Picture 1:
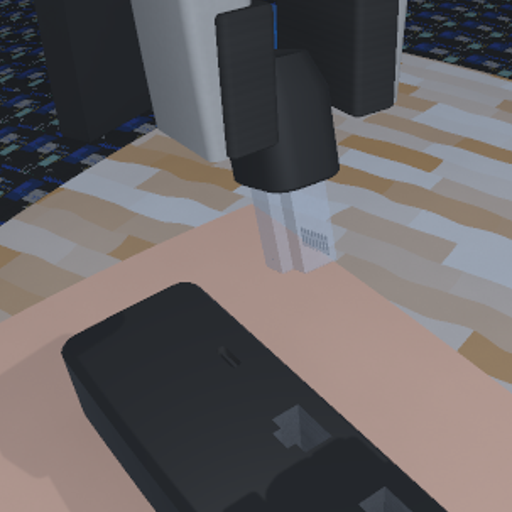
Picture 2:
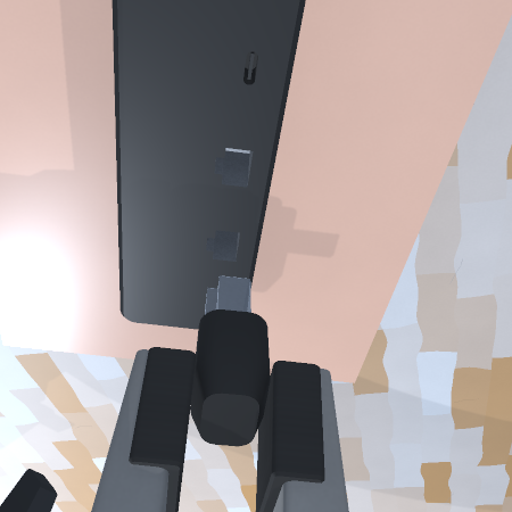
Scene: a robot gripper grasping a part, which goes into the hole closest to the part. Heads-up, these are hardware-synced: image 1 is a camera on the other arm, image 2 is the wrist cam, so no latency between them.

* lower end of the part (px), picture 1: (301,259)
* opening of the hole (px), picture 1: (301,427)
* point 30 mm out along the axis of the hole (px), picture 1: (293,319)
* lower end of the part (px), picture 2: (231,298)
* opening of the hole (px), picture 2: (236,168)
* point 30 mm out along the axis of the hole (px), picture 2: (229,249)
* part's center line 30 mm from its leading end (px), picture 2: (229,397)
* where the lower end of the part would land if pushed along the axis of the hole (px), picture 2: (241,172)
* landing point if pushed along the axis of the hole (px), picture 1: (310,428)
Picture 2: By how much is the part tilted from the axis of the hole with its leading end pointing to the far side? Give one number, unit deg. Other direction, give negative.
+14
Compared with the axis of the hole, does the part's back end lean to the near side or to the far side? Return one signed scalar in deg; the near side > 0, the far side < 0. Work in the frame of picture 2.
+14
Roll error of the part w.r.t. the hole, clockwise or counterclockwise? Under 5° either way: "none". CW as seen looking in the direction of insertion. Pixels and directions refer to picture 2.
none
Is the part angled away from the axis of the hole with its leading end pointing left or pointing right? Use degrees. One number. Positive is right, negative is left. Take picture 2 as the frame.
-2
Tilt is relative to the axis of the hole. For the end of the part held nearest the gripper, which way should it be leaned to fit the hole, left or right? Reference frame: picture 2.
left
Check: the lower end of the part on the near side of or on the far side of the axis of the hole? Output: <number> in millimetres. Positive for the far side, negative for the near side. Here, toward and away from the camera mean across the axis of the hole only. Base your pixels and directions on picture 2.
+1.3
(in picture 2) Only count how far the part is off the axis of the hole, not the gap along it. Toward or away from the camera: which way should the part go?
Toward the camera
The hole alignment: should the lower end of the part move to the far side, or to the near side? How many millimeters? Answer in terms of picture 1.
far side, 0.3 mm
